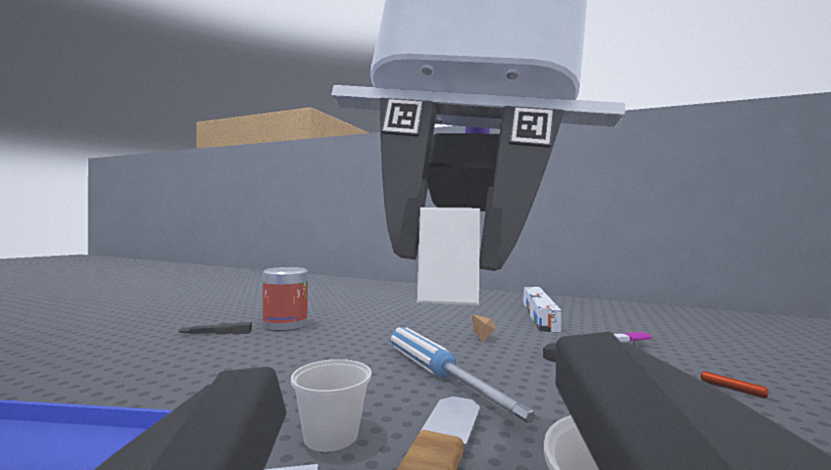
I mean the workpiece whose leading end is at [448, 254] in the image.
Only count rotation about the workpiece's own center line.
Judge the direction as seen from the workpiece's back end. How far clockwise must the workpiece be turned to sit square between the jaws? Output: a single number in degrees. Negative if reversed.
-6.6
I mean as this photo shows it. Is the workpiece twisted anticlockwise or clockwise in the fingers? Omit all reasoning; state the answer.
Anticlockwise
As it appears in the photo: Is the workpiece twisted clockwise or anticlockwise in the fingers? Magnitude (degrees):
Anticlockwise, 6.6°
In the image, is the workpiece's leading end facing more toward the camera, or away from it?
Toward
